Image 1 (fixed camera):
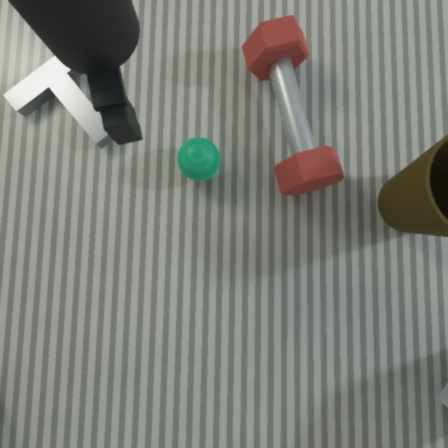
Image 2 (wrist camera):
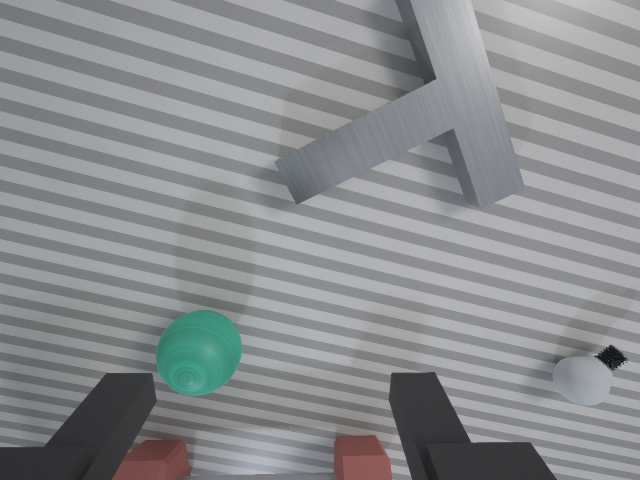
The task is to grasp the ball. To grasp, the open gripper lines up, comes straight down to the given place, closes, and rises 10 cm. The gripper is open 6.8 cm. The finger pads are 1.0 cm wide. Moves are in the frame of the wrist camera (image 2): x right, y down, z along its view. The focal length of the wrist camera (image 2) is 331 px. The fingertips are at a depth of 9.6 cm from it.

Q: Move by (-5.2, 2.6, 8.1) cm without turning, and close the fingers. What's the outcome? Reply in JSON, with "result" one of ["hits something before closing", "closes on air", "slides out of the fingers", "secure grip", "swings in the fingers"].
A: {"result": "secure grip"}
